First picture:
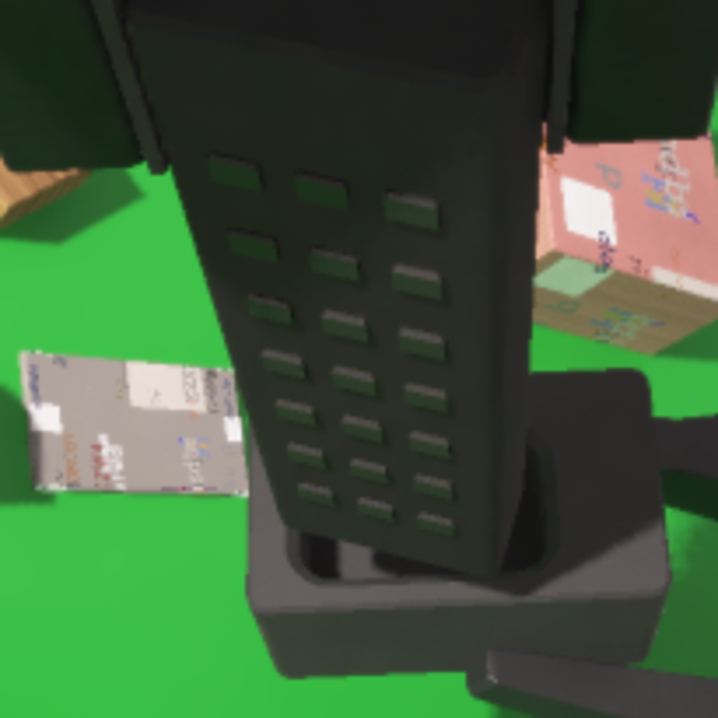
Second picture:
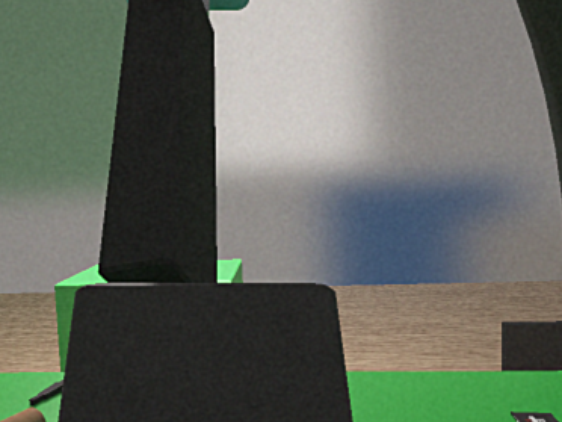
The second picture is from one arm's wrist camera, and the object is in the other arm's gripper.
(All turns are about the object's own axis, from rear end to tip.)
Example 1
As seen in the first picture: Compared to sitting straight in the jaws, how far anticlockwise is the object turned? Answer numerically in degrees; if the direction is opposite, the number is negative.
-18
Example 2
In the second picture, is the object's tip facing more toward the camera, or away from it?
Toward
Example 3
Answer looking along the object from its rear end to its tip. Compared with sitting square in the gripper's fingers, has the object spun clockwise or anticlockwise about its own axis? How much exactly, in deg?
18 degrees clockwise
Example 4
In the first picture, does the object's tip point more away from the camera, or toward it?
Away
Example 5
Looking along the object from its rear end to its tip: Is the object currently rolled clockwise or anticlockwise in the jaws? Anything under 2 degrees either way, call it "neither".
Clockwise
